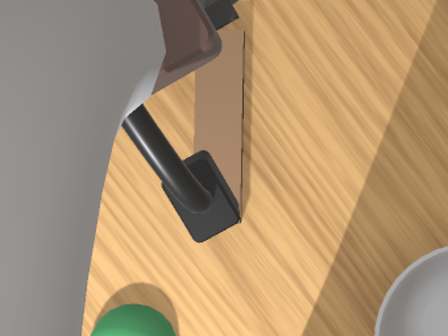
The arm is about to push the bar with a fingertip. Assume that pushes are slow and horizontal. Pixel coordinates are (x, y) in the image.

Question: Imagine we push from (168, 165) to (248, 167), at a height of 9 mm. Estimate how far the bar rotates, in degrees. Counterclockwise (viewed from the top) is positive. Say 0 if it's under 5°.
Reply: 33
